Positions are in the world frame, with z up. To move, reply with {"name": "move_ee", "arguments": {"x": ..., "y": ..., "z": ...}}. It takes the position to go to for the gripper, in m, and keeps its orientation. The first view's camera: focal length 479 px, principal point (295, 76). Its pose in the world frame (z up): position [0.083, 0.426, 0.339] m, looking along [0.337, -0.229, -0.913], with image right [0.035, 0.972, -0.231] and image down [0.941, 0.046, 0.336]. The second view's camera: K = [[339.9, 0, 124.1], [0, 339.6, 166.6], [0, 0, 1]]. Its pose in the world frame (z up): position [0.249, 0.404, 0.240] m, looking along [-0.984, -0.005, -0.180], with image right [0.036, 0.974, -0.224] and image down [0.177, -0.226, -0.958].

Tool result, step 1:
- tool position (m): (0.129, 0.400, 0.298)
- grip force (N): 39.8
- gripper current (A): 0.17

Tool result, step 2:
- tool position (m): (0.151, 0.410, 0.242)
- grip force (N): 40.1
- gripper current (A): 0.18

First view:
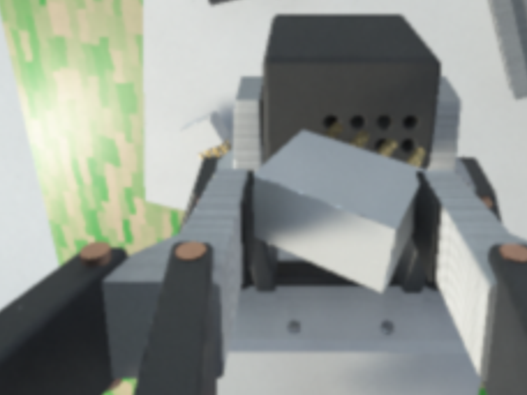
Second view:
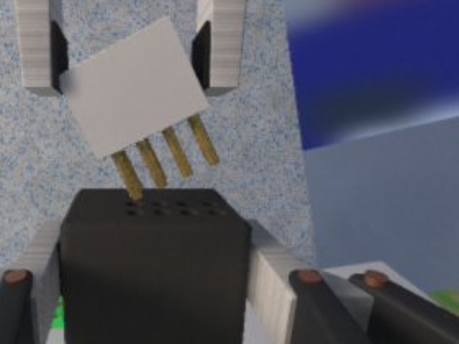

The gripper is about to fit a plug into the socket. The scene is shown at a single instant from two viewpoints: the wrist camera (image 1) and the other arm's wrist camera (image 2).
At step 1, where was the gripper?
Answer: (0.129, 0.400, 0.298)
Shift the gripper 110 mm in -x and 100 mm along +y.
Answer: {"name": "move_ee", "arguments": {"x": 0.041, "y": 0.510, "z": 0.242}}
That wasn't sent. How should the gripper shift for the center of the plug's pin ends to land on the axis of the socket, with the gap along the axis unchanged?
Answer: {"name": "move_ee", "arguments": {"x": 0.151, "y": 0.410, "z": 0.242}}
